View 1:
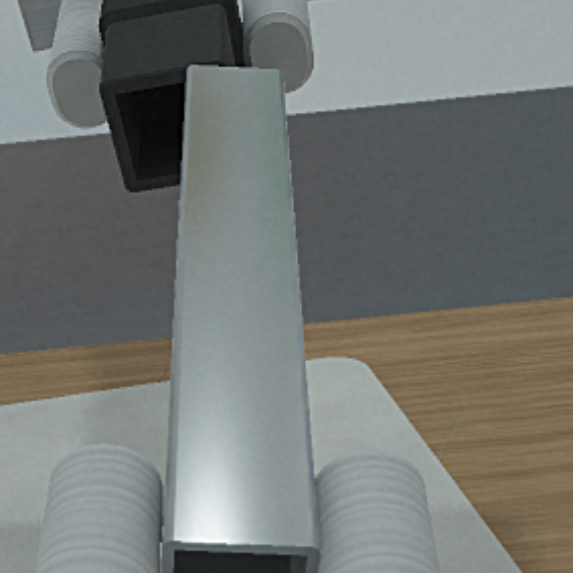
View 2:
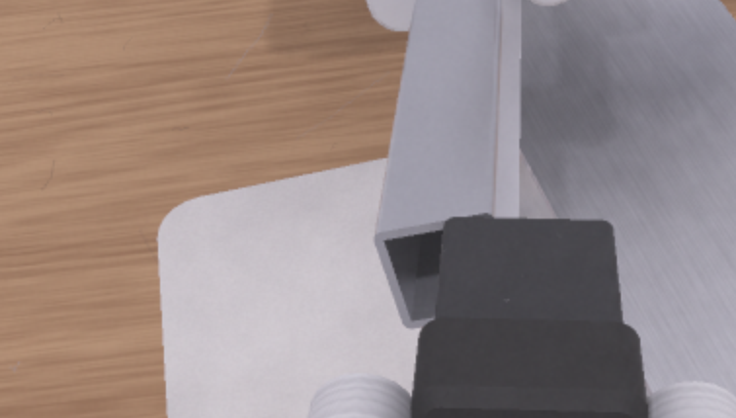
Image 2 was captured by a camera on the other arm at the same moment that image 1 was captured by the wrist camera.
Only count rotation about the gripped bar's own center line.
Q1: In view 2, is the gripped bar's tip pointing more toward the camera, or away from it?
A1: toward

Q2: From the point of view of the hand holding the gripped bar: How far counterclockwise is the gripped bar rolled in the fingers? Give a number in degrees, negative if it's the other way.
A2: -2

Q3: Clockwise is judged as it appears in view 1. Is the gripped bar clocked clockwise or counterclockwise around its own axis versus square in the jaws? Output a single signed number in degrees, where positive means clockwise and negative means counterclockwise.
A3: +2

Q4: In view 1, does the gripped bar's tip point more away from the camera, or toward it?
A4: away

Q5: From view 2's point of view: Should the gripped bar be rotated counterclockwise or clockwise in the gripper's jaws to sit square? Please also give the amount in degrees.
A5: clockwise, 2°
